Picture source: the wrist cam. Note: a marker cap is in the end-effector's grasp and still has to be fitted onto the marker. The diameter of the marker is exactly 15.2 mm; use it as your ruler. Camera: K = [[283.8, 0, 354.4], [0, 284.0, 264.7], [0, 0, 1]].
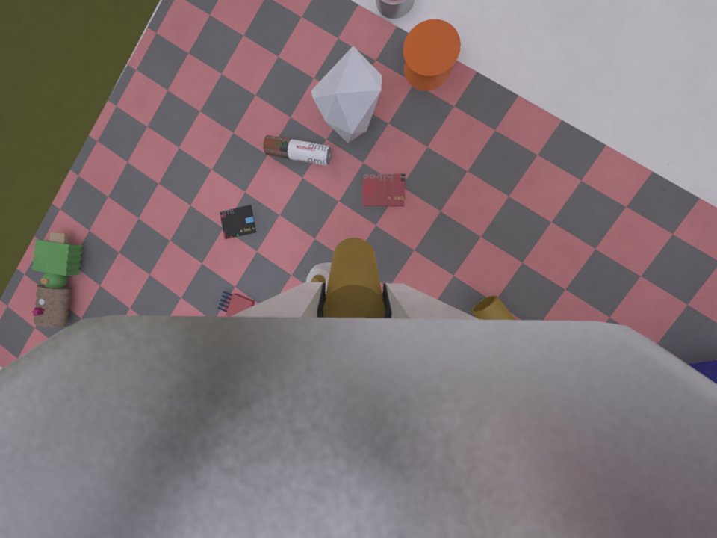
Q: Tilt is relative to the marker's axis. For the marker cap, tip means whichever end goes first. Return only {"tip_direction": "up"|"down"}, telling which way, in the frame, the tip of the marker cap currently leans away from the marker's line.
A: {"tip_direction": "up"}
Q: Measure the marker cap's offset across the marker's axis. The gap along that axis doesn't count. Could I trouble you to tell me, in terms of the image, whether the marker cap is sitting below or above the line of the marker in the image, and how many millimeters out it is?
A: Above, 12.8 mm
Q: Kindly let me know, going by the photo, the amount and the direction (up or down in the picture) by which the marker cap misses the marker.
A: Up, 12.8 mm
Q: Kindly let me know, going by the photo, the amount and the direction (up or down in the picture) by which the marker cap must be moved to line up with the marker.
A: Down, 12.8 mm
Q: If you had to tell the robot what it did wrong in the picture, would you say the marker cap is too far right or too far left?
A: I'd say it's too far right.
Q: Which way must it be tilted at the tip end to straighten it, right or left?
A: right
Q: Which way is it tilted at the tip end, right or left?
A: left
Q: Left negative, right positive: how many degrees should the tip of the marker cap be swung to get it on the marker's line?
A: 7°
